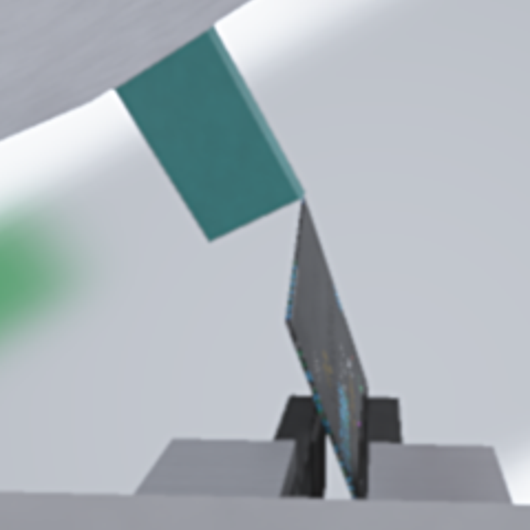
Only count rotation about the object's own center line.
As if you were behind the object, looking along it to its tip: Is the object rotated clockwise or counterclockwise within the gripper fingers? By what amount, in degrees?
18° counterclockwise
